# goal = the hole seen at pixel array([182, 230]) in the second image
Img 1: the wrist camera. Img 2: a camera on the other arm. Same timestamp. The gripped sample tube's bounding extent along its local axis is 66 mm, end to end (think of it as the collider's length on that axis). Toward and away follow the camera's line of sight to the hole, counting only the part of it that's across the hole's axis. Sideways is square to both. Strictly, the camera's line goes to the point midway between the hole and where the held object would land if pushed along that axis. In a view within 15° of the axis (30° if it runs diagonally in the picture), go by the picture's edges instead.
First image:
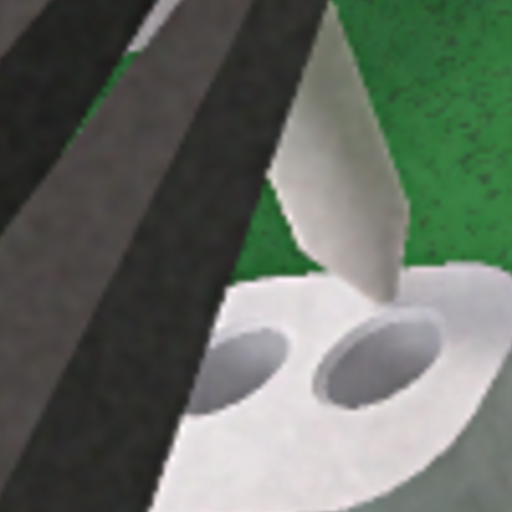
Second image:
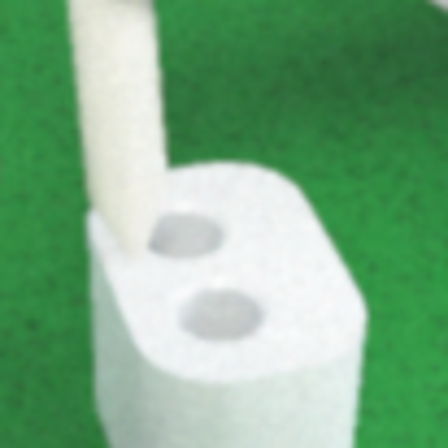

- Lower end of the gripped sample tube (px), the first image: (383, 295)
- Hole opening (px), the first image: (380, 356)
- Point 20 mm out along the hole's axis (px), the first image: (282, 211)
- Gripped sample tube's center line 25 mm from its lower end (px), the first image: (308, 111)
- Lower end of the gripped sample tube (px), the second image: (133, 254)
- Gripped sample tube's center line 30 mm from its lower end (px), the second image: (116, 67)
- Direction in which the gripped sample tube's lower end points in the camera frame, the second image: [0.01, 0.86, 0.52]
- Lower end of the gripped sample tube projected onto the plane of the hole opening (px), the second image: (133, 257)
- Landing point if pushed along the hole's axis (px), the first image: (384, 298)
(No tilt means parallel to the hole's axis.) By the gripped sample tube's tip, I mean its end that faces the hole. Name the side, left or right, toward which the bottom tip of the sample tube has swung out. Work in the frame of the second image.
right
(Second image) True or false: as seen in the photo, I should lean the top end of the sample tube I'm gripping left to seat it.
False
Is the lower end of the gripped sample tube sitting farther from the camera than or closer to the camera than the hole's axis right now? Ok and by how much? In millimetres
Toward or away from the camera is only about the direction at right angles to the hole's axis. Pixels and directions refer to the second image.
Closer, 6.3 mm
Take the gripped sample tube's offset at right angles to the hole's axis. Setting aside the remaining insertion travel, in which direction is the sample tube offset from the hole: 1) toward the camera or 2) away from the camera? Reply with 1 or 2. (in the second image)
1
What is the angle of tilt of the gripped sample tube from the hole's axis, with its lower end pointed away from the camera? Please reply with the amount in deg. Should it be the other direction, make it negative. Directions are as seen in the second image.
-10.5
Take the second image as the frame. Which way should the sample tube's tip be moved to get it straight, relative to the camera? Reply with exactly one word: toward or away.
away
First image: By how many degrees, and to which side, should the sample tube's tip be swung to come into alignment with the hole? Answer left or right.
8.1 degrees, right
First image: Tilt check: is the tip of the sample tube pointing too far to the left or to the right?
left
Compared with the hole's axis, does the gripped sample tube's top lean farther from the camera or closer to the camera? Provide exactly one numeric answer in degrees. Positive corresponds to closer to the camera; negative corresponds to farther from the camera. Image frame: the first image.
7.6
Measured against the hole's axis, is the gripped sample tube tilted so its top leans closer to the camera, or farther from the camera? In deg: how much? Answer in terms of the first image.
Closer, 7.6°
